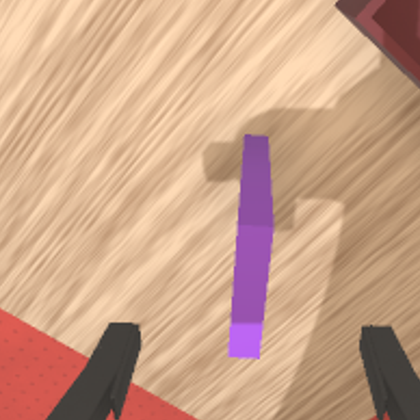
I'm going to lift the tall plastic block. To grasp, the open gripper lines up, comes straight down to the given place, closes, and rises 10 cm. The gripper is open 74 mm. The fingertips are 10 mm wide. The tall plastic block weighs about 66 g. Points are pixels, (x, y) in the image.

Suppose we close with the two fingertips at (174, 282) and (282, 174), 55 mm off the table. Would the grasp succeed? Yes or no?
Yes
